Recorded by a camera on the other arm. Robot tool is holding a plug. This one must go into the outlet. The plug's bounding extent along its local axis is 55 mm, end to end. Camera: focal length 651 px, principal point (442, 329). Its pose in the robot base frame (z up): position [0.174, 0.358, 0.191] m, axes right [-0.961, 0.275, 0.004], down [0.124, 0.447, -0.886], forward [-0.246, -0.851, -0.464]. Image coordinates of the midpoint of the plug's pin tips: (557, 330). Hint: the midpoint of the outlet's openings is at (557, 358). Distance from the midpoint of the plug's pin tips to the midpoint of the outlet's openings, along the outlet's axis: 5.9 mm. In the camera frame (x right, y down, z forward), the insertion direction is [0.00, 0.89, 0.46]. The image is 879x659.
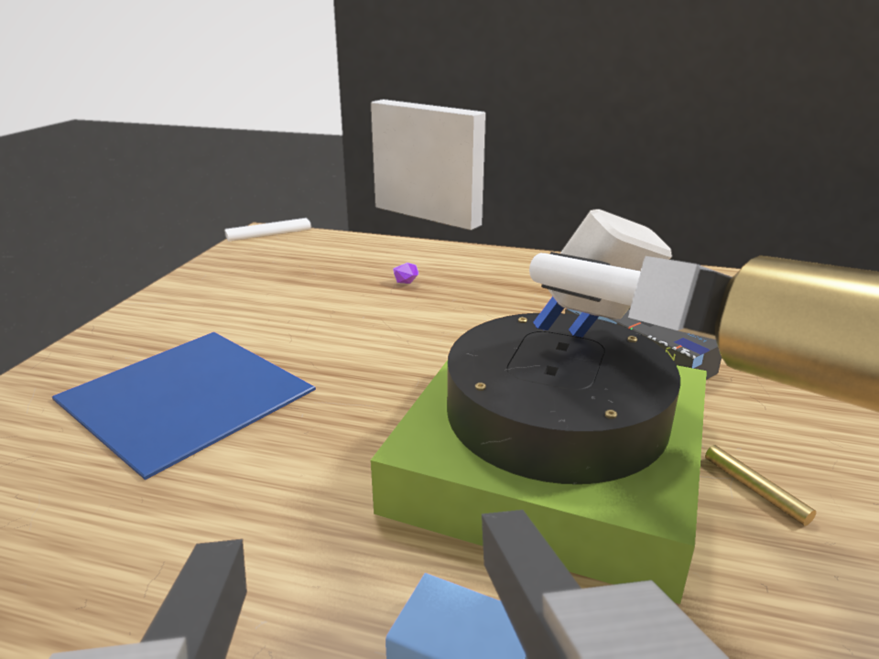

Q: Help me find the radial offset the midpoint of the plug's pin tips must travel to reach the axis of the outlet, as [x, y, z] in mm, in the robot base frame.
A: [5.8, 12.8, 0.0]
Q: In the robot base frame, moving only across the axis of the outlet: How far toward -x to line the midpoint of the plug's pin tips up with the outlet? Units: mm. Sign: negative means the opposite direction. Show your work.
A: Move to the right ≈ 0.8 mm, along [-0.89, 0.46, 0.00]
Move away from the viewer ≈ -14.0 mm, along [-0.46, -0.89, 0.00]
x: 0.8 × -0.89 + -14.0 × -0.46 = 5.7 mm
Final answer: -5.7
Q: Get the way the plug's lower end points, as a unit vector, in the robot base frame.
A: [0.43, -0.21, -0.88]
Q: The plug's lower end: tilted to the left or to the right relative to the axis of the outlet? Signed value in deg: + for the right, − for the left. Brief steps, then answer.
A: Lower end at (557, 330)
50 mm back along its center line: (627, 239)
If it were straight, that would be at (568, 221)
The difference has a component of 60.9 px to the right
At about 2.54 px/mm, that's 60.9 / 2.54 = 24.0 mm
Its rear end leans asin(24.0 / 50) = 29° that way, so its lower end points to the left
Final answer: -29
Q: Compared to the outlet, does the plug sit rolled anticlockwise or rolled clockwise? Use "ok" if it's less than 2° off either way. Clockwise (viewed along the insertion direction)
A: Clockwise
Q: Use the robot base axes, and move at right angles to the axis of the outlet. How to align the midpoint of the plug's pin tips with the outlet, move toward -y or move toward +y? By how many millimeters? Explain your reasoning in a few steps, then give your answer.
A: Move to the right ≈ 0.8 mm, along [-0.89, 0.46, 0.00]
Move away from the viewer ≈ -14.0 mm, along [-0.46, -0.89, 0.00]
y: 0.8 × 0.46 + -14.0 × -0.89 = 12.8 mm
Final answer: +y, 12.8 mm
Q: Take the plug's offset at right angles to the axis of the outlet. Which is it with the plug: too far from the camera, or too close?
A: Too far from the camera, 14.0 mm.
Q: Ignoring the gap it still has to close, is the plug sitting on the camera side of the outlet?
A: No
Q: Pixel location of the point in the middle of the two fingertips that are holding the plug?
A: (588, 281)
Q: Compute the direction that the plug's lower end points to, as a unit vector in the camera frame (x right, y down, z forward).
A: [-0.48, 0.74, 0.48]
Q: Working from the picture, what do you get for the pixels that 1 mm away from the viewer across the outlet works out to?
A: 1.2
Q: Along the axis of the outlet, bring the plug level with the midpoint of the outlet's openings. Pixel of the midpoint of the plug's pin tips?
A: (556, 342)
